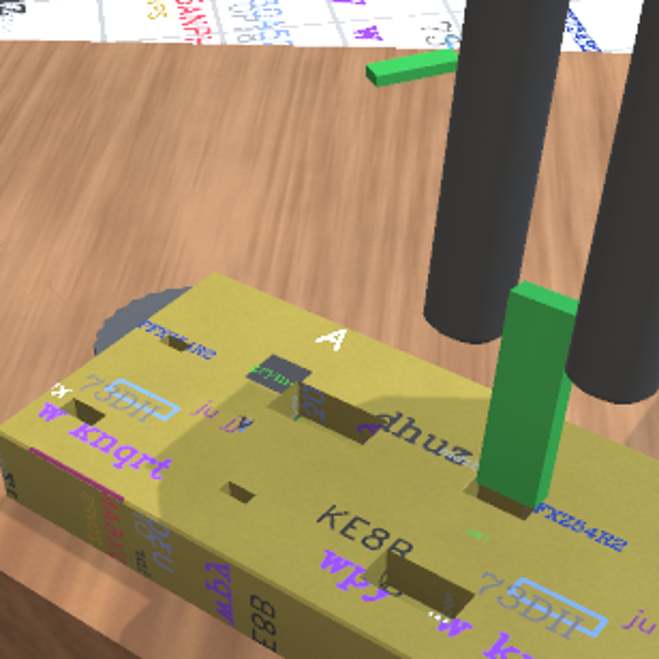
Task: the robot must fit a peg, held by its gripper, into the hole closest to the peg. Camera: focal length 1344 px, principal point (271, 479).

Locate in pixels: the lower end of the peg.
(511, 489)
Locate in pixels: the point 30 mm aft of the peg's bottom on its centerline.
(547, 307)
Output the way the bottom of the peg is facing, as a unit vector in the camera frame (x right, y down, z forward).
[-0.05, 0.80, 0.59]
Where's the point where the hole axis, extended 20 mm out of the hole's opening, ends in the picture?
(513, 392)
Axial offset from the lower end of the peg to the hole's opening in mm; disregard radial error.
6 mm
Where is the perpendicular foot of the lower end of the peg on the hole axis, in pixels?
(505, 464)
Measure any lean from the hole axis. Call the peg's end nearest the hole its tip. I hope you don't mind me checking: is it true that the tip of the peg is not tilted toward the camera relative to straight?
No
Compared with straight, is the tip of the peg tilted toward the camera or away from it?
The tip is tilted 7° toward the camera.
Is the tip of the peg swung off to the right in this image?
No.
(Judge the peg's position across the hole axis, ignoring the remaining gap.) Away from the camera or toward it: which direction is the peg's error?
Toward the camera.
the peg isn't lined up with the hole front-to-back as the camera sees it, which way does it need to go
back, away from the camera
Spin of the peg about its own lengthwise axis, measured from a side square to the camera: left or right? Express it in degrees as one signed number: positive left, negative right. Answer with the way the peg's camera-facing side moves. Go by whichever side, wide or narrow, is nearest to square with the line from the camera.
23
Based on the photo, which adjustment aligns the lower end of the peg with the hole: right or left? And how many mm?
Left, 1 mm
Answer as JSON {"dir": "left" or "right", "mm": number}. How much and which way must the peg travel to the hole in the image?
{"dir": "left", "mm": 1}
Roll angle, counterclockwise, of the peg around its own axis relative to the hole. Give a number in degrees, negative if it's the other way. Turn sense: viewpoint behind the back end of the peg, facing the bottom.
0
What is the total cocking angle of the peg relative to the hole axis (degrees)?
8 deg
